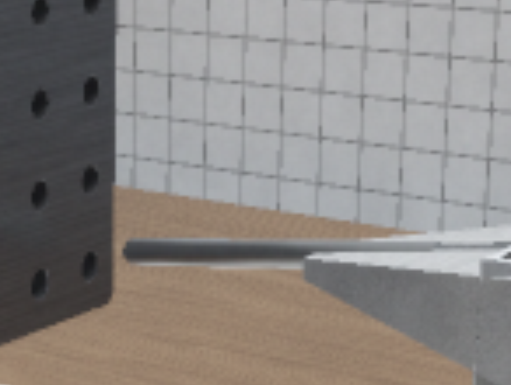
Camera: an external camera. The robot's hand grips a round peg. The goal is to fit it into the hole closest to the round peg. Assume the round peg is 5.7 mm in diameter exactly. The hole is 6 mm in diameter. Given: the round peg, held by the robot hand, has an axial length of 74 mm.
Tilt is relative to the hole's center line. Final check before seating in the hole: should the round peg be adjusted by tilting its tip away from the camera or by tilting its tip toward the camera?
It should be adjusted by tilting its tip 8° toward the camera.
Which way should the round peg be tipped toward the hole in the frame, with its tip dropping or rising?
rising
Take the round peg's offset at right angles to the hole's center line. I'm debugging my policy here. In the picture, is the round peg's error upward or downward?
Upward
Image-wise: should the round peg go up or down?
Down
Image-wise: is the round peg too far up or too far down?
Too far up
